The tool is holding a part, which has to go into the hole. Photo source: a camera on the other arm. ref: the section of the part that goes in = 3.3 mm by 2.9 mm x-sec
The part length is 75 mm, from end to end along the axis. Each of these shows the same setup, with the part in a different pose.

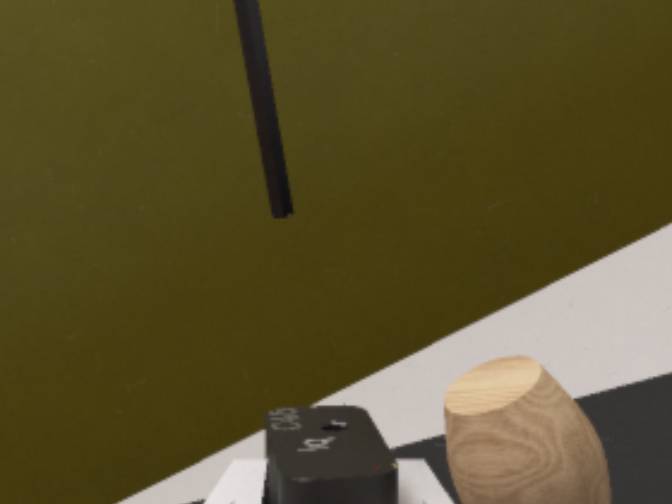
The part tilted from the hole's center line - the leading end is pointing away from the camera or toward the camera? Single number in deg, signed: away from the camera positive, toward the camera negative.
20.6
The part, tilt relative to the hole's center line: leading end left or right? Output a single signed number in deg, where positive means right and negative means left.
7.1
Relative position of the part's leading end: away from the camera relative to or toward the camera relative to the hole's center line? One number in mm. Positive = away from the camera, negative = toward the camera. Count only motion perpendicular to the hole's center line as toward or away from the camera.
-0.5
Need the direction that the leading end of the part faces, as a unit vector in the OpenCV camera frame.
[0.13, 0.87, 0.48]

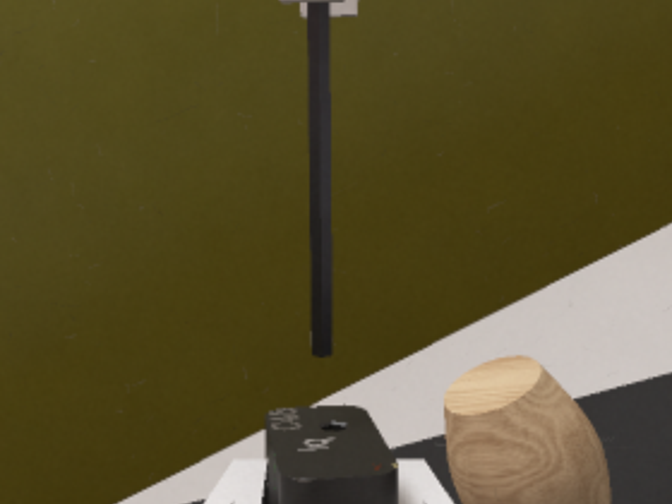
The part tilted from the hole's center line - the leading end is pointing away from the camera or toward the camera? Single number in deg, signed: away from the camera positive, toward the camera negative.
2.7
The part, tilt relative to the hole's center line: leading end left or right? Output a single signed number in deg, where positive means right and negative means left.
-0.4
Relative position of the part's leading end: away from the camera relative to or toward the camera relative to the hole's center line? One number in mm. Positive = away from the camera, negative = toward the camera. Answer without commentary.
1.0
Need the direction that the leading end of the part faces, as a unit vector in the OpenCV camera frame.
[0.01, 0.98, 0.19]

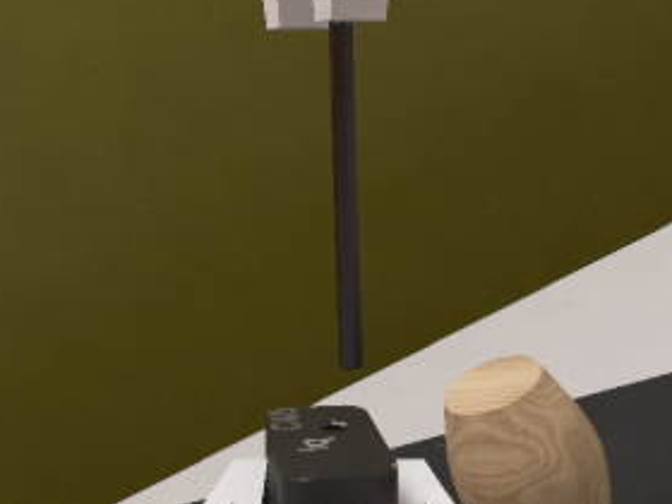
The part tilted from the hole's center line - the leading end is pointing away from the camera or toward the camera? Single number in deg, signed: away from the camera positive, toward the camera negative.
-5.3
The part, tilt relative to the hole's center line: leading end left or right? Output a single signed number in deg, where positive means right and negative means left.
1.0
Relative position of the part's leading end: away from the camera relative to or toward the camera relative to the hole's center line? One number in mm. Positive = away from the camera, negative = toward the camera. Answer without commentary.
0.7
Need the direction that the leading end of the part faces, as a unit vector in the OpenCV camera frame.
[0.03, 1.00, 0.05]

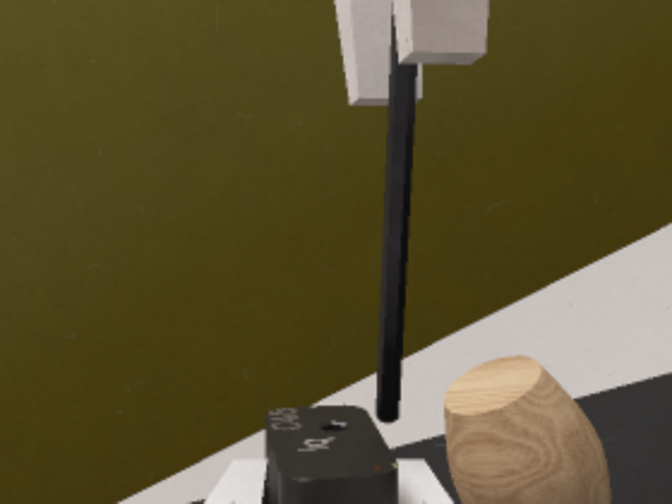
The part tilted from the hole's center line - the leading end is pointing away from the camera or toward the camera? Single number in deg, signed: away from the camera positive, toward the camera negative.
16.0
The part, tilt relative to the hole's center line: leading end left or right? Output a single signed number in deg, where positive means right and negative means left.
-2.2
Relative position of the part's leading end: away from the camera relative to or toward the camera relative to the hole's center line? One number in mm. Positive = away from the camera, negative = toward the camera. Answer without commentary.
1.8
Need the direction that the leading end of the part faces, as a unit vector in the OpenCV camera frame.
[-0.02, 0.91, 0.41]

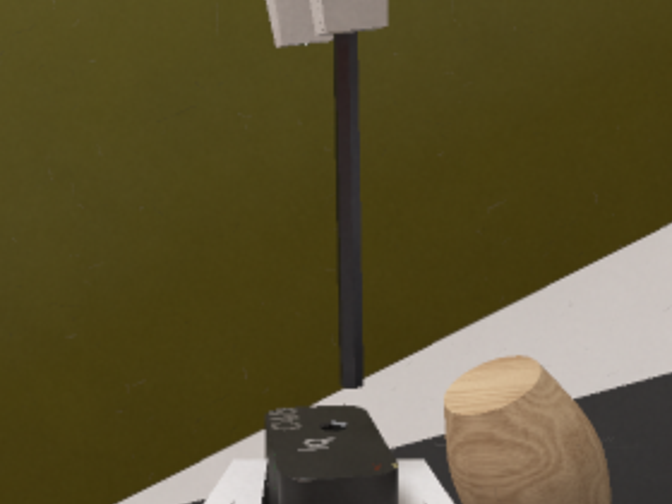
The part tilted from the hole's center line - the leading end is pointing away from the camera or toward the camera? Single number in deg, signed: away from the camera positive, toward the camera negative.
-2.2
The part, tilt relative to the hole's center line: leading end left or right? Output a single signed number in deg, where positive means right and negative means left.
0.2
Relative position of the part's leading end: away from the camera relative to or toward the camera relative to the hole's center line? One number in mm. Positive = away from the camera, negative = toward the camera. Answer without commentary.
-2.0
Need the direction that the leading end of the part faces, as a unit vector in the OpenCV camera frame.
[0.02, 0.99, 0.10]

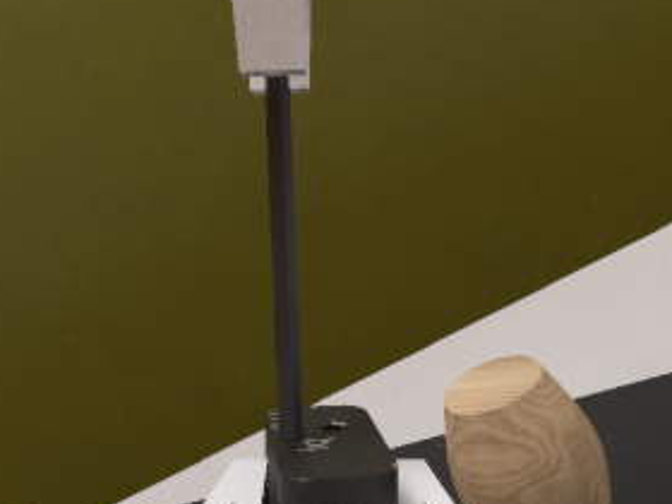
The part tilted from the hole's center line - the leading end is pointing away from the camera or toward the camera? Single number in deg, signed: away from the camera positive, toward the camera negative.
-7.9
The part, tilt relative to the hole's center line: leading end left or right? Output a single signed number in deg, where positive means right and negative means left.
1.1
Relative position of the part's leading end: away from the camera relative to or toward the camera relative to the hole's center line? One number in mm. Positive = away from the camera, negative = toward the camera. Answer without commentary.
-7.8
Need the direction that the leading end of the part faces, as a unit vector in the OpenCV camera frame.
[0.04, 1.00, 0.00]

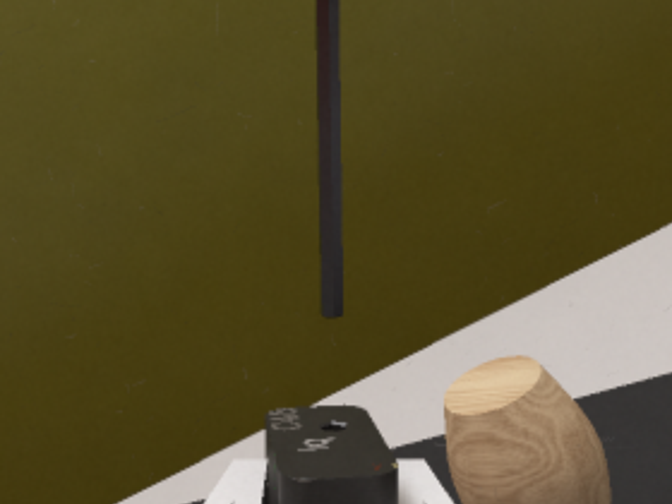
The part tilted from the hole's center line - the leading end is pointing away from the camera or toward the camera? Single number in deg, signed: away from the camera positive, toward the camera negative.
0.0
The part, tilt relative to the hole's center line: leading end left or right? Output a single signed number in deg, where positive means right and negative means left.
0.0
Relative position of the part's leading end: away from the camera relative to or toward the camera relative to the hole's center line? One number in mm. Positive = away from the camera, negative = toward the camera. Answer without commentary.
0.0
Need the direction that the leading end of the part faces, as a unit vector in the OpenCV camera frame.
[0.02, 0.99, 0.14]
